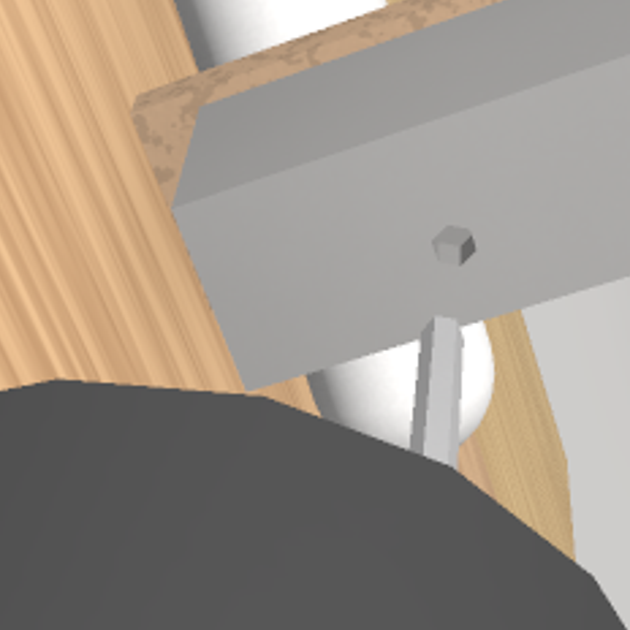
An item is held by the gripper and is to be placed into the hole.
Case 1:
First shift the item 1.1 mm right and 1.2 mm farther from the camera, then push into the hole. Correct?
No. That move goes the wrong way. Tilt the item's tail end 4 deg farther from the camera, pivoting on its tip. Turn it 3 deg clockwise, as seen from its tail end. Shift the item 1.1 mm right and 1.2 mm closer to the camera. Then slide it straight in.

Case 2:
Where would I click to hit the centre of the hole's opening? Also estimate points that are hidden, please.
[453, 245]

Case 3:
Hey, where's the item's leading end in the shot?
[442, 334]

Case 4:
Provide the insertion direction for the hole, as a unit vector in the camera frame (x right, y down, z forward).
[0.09, -0.62, 0.78]

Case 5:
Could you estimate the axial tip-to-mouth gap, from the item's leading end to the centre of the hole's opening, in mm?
17.3 mm

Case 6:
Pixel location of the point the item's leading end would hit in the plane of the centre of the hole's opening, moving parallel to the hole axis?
[443, 257]

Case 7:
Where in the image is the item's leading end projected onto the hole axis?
[454, 322]

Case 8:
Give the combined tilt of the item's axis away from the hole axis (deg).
4 deg
